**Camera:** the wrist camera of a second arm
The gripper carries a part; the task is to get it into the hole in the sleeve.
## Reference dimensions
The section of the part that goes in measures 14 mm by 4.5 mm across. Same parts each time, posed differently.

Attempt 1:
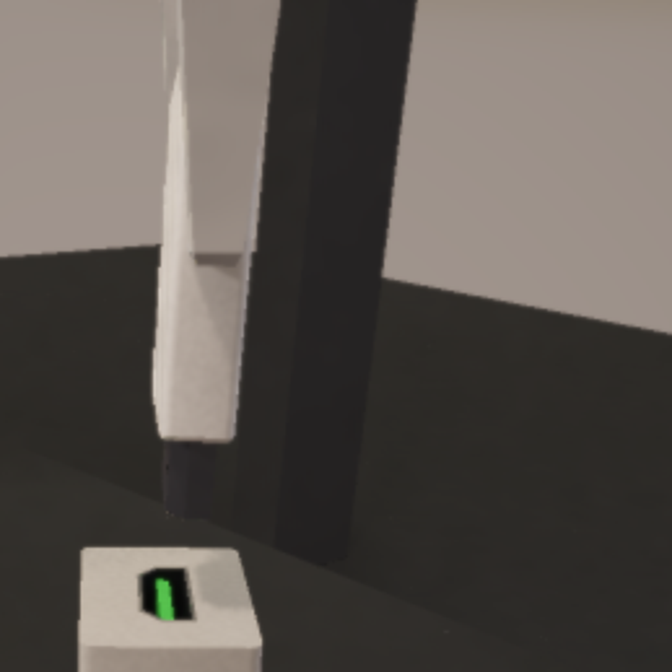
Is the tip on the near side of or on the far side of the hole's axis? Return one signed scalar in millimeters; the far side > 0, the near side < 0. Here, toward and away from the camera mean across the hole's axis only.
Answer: 0

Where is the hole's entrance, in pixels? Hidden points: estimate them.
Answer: (165, 593)

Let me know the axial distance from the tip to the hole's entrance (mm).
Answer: 11

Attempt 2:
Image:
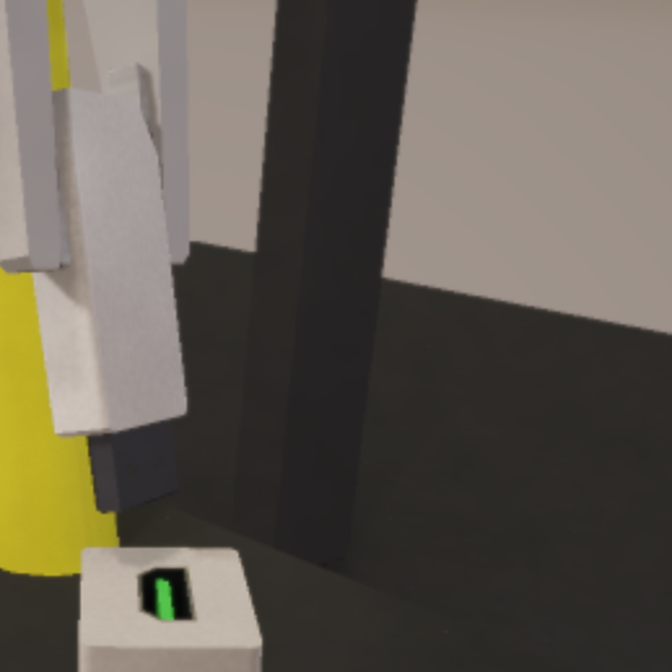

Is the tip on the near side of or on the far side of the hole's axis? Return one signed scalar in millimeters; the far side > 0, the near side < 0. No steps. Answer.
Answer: +12

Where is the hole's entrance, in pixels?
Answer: (165, 593)

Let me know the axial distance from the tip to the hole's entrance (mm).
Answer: 6

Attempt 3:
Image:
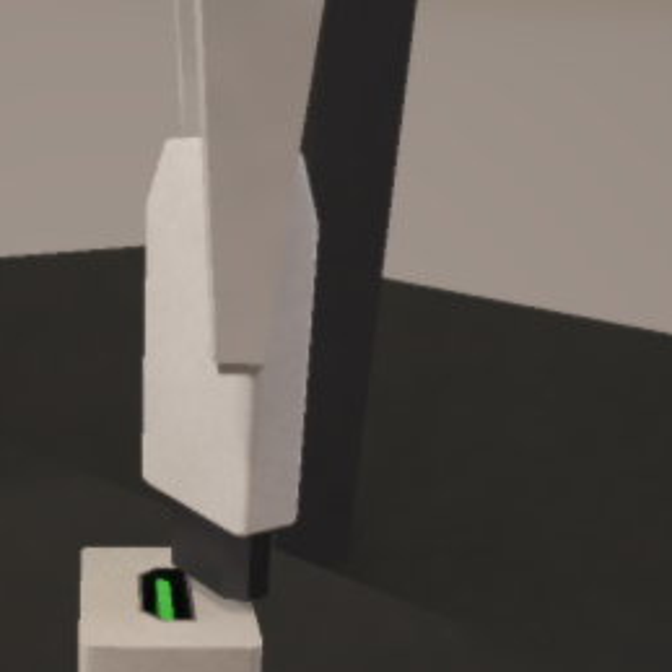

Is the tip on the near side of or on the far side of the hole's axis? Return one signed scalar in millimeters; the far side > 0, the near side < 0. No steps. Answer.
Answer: +1

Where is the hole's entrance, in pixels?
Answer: (165, 593)

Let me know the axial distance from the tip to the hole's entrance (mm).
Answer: 2

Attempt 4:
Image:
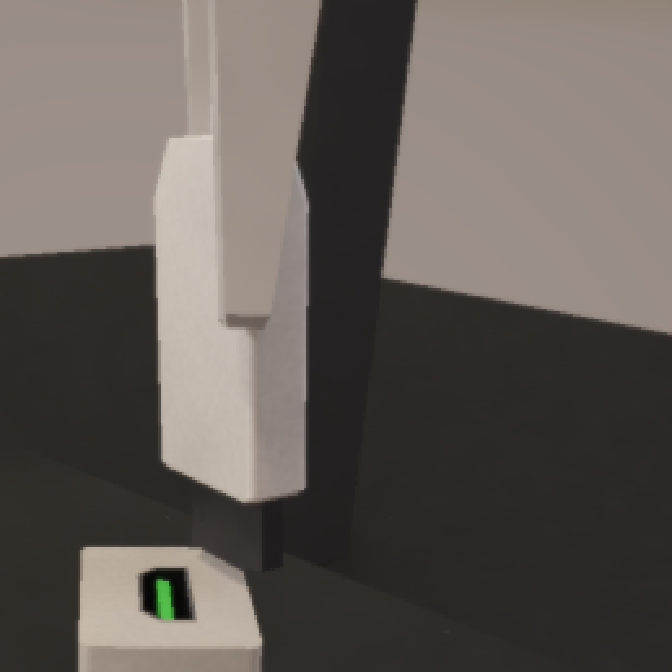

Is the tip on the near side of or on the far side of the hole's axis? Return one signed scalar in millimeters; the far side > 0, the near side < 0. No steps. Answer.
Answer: +8

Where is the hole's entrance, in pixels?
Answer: (165, 593)

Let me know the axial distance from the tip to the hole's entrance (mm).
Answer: 2

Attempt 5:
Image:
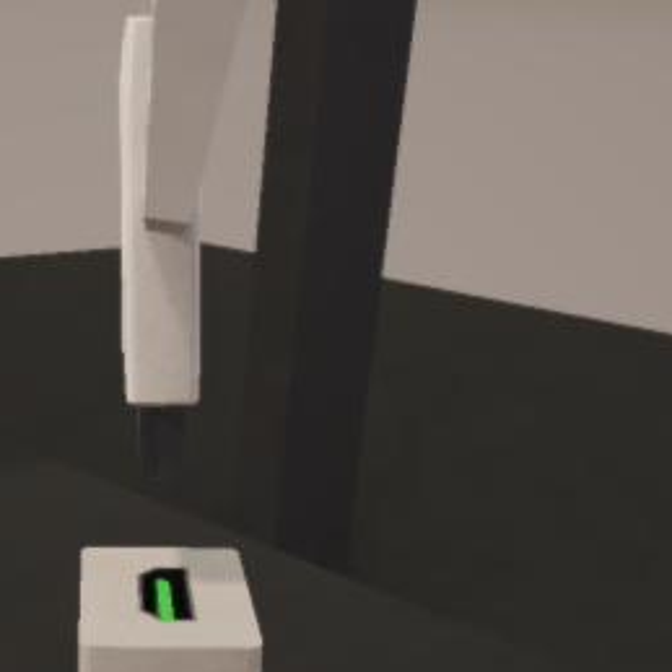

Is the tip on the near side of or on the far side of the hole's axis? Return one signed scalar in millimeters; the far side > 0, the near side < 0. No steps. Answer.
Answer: +7

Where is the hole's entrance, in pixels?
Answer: (165, 593)

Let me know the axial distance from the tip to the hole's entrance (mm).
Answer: 13

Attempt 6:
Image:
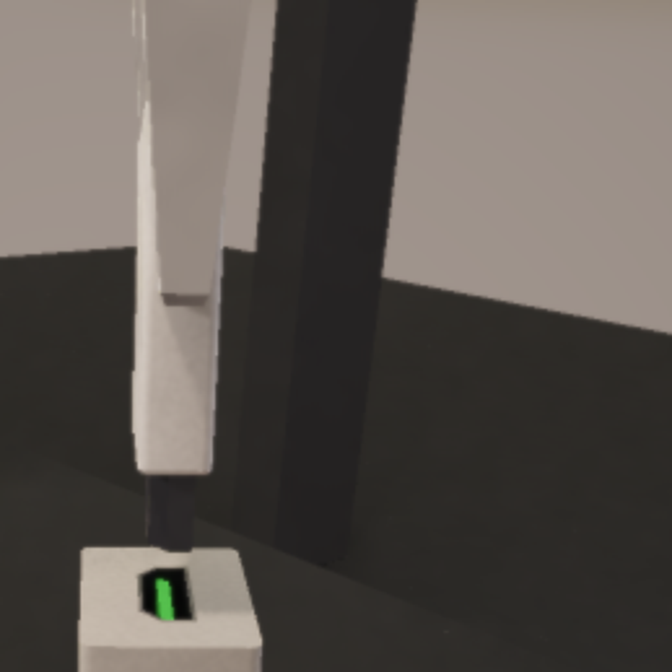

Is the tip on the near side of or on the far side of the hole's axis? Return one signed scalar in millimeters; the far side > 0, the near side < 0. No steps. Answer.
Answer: 0

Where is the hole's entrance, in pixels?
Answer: (165, 593)

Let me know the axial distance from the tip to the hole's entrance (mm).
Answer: 7

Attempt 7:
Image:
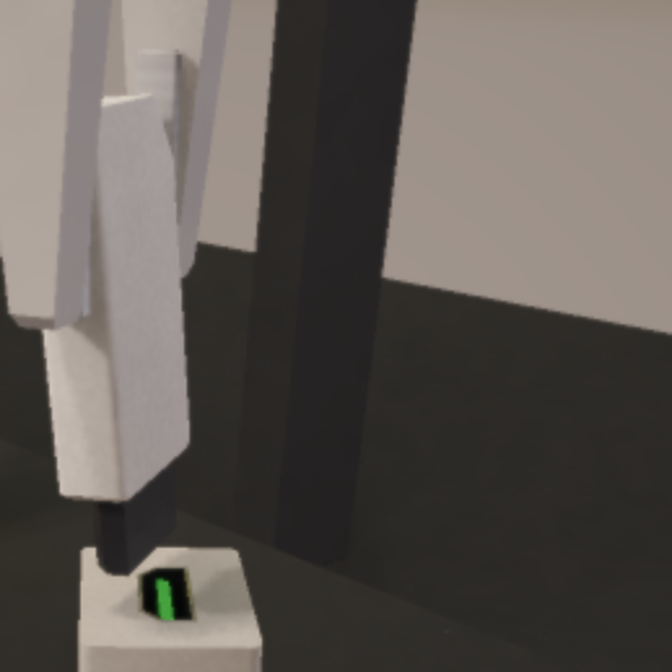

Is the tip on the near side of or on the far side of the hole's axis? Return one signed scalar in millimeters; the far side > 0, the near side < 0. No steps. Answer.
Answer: -2

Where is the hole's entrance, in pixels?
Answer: (165, 593)

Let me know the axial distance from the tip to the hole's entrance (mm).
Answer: 6

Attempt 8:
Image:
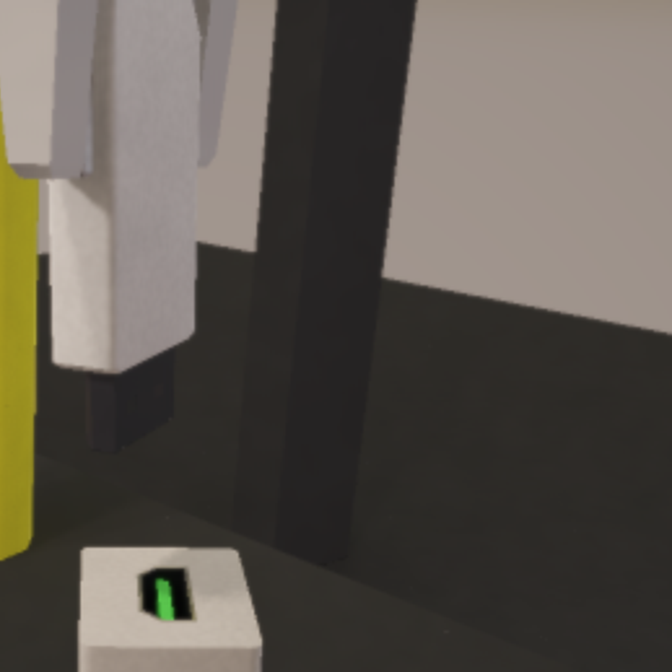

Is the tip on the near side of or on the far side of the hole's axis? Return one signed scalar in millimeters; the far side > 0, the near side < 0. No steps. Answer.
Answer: +4

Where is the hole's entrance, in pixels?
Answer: (165, 593)

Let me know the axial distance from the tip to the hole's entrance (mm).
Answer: 17
